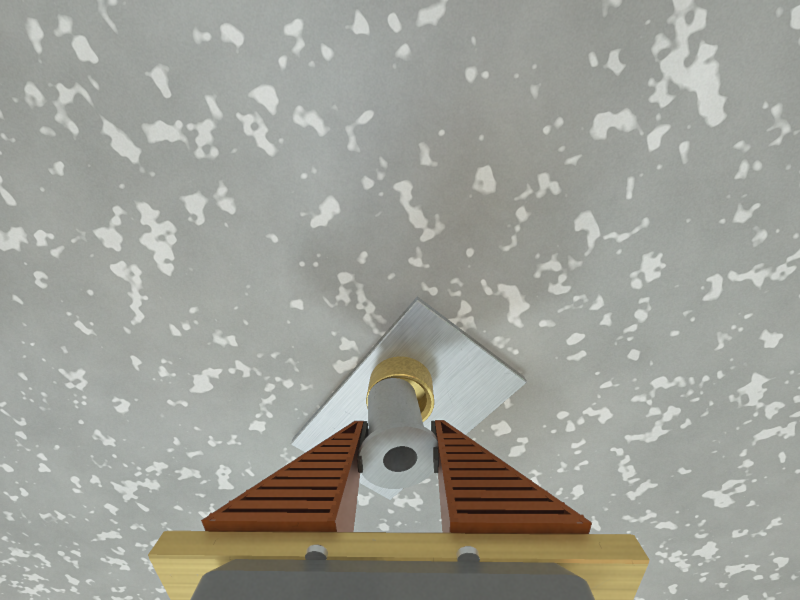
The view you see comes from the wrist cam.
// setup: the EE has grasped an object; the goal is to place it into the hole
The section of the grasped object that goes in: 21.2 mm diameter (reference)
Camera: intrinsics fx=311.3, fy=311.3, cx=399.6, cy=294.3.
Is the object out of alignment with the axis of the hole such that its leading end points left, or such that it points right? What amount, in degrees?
8° left
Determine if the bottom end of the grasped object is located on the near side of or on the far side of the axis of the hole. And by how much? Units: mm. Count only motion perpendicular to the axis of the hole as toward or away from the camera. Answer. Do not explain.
3.8 mm to the near side
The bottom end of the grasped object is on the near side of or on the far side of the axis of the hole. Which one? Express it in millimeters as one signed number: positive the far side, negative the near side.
-3.8
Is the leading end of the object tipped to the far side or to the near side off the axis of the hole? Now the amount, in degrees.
1° to the far side
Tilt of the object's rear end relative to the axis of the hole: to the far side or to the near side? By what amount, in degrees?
1° to the near side
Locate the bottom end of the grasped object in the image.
(391, 398)
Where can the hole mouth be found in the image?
(400, 403)
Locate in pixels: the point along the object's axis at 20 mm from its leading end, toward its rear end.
(396, 433)
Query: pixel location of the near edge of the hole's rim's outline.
(401, 380)
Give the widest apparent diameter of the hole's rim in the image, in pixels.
54
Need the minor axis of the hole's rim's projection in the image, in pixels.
43
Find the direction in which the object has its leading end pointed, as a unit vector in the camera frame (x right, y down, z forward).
[-0.12, -0.36, 0.93]
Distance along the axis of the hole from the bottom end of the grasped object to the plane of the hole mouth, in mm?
1.6 mm
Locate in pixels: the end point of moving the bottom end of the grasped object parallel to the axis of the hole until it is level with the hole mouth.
(392, 395)
